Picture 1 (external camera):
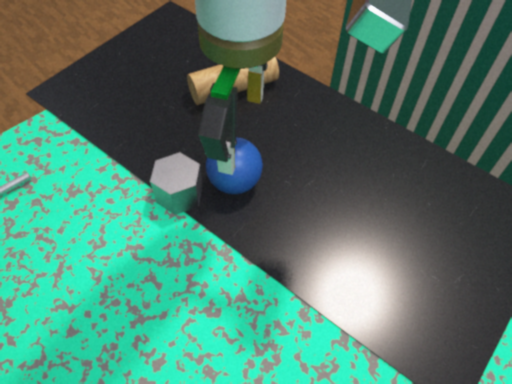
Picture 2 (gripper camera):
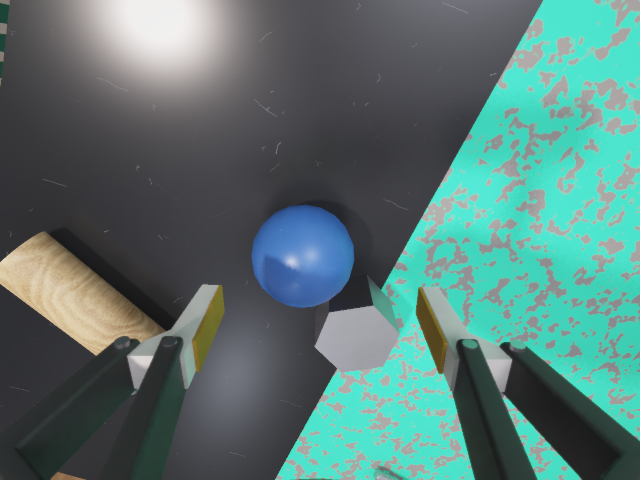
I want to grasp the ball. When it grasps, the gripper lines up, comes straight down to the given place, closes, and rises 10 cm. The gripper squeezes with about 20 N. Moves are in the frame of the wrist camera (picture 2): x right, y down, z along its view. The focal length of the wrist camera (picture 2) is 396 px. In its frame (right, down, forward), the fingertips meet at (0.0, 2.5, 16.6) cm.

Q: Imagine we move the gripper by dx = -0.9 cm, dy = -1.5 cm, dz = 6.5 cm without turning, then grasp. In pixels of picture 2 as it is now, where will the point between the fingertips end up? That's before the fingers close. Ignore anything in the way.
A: (305, 257)

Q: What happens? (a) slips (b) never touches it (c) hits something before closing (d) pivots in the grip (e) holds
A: e

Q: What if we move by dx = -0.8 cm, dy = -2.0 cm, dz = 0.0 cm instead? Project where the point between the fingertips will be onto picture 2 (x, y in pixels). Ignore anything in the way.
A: (301, 250)

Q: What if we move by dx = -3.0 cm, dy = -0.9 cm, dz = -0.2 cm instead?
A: (247, 278)

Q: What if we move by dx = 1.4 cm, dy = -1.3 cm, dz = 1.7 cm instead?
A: (349, 266)

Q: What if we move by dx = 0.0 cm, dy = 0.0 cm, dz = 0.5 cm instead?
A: (320, 297)
